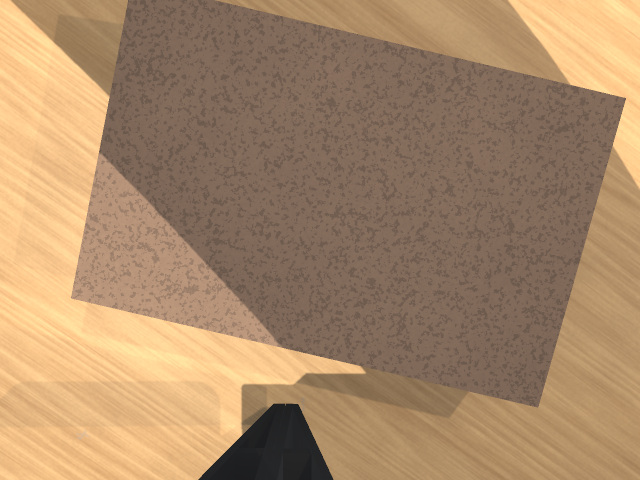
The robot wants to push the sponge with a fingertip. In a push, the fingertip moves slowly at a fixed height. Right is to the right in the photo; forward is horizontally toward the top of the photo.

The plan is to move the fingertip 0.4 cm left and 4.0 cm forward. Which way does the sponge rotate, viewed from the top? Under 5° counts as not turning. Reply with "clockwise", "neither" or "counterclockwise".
clockwise

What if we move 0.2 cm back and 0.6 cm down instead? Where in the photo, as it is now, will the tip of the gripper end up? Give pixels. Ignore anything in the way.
(287, 419)
